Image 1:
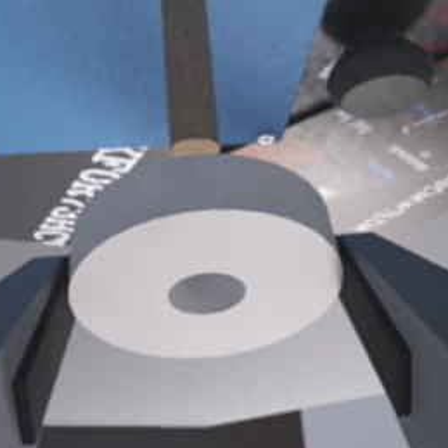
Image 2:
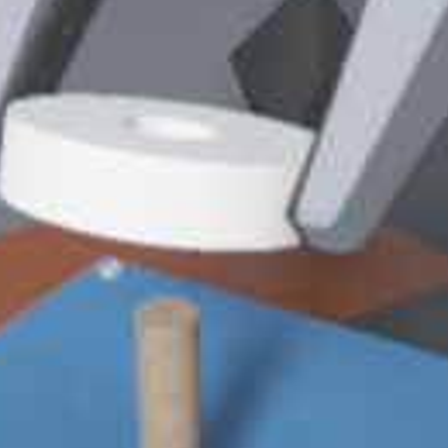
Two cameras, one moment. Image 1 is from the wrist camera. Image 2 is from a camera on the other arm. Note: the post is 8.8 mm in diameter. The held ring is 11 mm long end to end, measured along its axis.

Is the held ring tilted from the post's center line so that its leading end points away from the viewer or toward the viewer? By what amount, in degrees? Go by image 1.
16° away
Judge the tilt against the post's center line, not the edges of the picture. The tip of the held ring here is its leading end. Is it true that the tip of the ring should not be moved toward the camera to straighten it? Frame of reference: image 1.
No
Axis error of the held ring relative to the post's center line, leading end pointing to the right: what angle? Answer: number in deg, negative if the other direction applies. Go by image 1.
-1
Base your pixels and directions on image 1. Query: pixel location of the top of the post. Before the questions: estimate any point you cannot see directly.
(194, 150)
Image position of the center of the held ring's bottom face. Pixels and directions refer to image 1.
(201, 239)
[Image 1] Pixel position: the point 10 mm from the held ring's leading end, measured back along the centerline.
(206, 290)
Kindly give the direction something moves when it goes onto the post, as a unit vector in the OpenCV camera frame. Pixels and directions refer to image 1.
[-0.07, -0.92, 0.39]
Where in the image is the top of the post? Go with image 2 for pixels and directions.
(166, 312)
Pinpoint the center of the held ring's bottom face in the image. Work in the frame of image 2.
(159, 207)
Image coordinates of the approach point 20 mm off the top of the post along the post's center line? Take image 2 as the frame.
(161, 180)
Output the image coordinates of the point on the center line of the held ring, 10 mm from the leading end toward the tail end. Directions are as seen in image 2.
(169, 133)
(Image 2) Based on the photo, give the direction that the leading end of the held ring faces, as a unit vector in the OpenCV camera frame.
[-0.11, 0.97, 0.24]
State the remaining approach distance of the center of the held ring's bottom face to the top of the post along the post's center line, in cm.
1.64 cm
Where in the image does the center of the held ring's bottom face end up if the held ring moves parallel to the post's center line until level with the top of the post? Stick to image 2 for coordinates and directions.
(163, 314)
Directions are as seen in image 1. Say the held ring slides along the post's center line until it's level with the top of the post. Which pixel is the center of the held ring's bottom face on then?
(194, 152)
